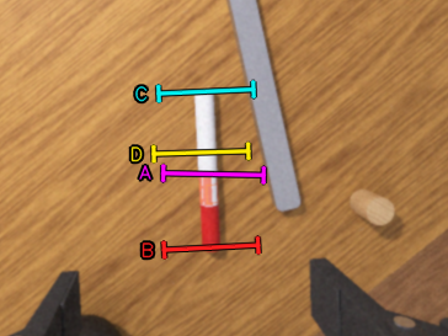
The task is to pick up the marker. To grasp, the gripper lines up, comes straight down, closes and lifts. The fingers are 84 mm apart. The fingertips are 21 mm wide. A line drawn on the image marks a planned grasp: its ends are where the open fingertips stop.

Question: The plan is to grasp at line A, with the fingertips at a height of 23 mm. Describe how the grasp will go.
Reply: The fingers miss it, and close on air.
